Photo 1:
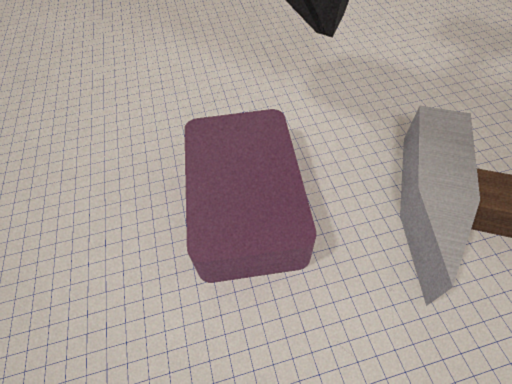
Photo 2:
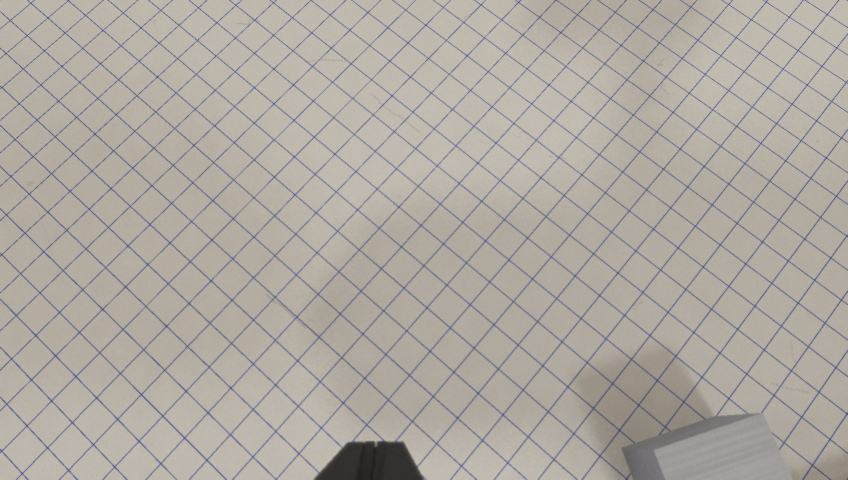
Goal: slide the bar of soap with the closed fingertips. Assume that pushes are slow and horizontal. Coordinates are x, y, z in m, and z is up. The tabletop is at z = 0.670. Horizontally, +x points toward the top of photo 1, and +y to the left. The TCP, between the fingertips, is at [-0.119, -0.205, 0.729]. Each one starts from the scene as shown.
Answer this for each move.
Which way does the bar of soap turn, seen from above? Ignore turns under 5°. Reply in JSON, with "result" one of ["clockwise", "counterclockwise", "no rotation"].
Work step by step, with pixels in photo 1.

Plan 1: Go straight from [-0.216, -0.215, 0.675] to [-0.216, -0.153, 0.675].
Center of mass: [244, 188]
Path: [360, 228] to [239, 230]
Looking along the push, its line passes 0.021 m left of the center of mass.
Pushing on the left turns it clockwise.
Answer: {"result": "clockwise"}

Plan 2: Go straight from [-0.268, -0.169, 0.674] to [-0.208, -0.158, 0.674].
Center of mass: [244, 188]
Path: [273, 339] to [249, 218]
The line of the push goes through the center of mass.
That leaves almost no lever to turn it.
Answer: {"result": "no rotation"}

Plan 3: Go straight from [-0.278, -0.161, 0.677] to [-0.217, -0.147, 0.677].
Center of mass: [244, 188]
Path: [254, 364] to [227, 231]
Looking along the push, its line passes 0.013 m left of the center of mass.
Pushing on the left turns it clockwise.
Answer: {"result": "clockwise"}
